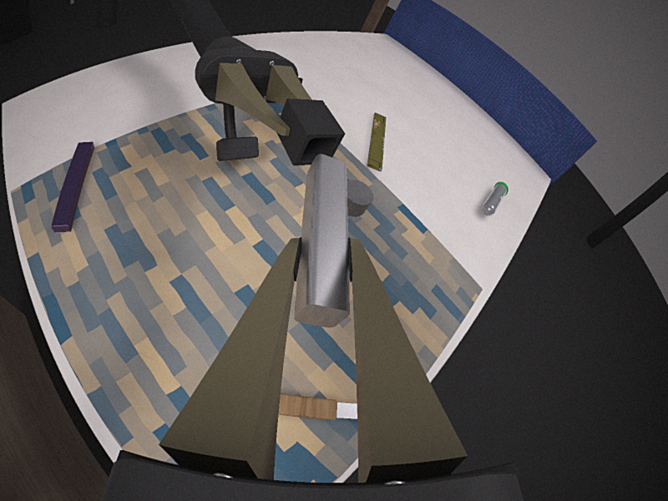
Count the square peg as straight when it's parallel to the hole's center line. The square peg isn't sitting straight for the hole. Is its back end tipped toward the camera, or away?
Toward
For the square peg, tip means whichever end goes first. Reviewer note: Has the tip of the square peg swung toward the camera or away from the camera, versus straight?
The tip has swung 22° away from the camera.
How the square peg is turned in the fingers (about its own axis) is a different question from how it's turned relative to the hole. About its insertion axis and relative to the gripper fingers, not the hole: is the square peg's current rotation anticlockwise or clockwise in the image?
clockwise
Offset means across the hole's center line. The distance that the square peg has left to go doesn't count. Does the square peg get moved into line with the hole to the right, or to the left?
right
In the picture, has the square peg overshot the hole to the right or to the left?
It has overshot to the left.
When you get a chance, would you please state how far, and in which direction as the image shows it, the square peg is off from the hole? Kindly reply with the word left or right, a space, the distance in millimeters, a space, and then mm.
left 2.2 mm
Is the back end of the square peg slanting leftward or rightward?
It slants leftward.
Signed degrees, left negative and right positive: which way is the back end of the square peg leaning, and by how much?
-19°
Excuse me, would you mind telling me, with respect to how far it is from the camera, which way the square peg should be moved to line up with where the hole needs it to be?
Nearer the camera
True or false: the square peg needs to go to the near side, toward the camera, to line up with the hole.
True
